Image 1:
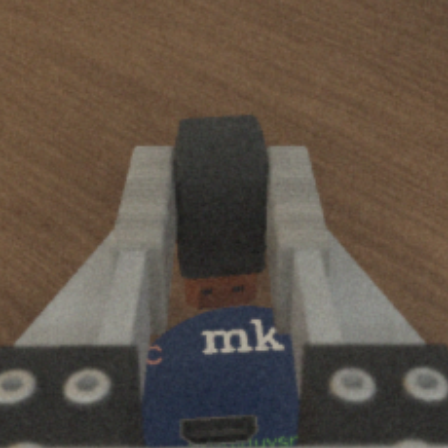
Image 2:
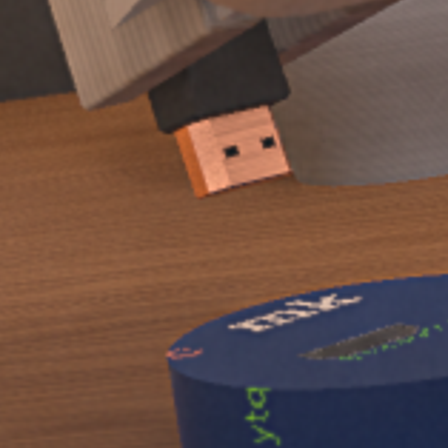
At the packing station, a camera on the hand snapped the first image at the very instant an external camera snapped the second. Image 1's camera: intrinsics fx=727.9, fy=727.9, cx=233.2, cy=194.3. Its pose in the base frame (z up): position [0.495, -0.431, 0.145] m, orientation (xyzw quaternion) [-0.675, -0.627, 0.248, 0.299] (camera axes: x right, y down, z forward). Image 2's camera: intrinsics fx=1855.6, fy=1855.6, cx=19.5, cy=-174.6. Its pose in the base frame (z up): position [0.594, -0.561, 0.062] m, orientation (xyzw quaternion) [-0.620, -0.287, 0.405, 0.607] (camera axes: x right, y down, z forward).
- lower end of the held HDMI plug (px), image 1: [220, 301]
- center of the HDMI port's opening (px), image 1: [219, 430]
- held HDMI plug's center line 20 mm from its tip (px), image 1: [220, 214]
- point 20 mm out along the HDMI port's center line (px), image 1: [222, 375]
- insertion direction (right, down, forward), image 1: [-0.04, 0.72, 0.70]
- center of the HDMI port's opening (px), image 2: [365, 342]
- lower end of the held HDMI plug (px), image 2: [250, 185]
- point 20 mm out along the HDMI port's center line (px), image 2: [336, 168]
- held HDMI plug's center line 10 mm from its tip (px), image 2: [224, 108]
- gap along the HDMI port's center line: 17 mm
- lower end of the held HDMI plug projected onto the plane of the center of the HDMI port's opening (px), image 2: [273, 324]
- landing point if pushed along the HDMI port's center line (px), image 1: [218, 350]
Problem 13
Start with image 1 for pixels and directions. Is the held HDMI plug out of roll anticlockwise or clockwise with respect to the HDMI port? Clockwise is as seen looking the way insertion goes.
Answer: anticlockwise
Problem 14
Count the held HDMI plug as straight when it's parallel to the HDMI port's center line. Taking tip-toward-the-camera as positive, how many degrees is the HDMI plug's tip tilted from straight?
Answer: 16 degrees
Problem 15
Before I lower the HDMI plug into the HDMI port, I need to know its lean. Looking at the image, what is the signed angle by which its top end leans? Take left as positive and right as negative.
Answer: 2°
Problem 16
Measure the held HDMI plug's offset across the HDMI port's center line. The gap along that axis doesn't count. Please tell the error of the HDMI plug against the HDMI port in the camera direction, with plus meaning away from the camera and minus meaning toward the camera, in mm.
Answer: +19 mm
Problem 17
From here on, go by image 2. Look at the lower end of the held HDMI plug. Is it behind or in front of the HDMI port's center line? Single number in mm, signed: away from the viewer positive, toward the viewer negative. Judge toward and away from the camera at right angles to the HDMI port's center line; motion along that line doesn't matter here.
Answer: +15
